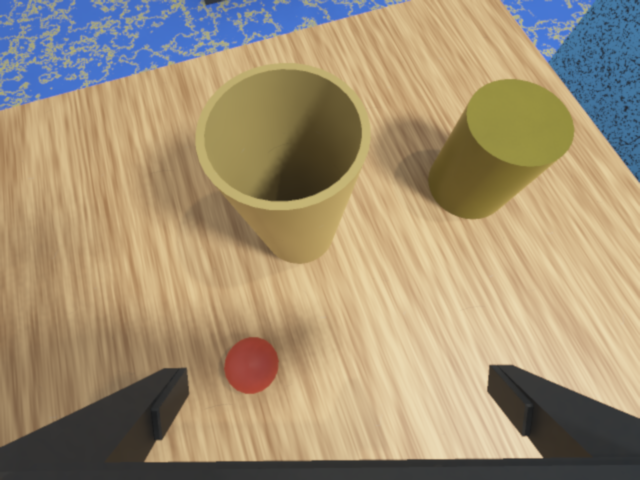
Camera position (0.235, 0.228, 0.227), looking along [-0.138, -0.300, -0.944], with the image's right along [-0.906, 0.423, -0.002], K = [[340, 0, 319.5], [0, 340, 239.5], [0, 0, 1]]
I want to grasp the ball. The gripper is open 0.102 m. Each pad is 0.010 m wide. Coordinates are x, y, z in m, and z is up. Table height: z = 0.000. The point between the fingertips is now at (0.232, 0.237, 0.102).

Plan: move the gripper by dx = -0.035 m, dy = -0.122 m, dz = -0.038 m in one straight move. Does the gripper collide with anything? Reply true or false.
true
